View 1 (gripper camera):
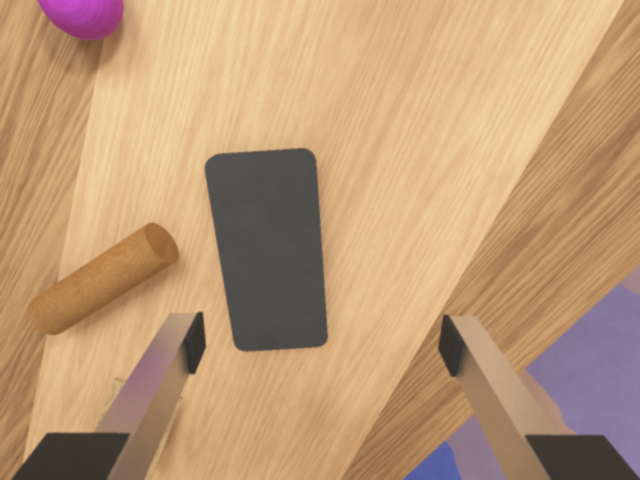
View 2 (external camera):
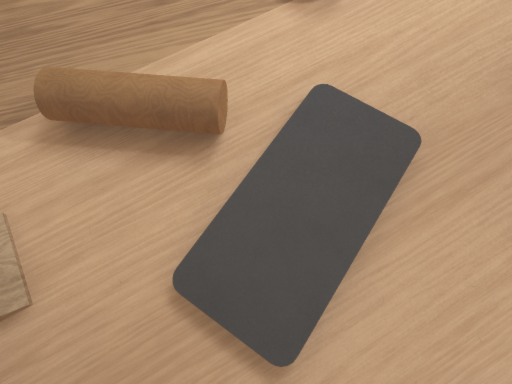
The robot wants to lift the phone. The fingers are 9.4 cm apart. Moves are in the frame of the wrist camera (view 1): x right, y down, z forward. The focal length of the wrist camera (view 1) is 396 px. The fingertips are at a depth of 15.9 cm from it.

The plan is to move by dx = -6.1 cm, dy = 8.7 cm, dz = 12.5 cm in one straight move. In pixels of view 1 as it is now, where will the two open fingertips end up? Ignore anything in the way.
[170, 411] and [302, 412]

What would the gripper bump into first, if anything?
Nothing

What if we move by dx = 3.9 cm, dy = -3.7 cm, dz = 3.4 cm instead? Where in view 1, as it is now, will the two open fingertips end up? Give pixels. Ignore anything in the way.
[305, 237] and [498, 240]

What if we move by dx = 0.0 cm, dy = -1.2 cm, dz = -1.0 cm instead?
[197, 304] and [448, 307]
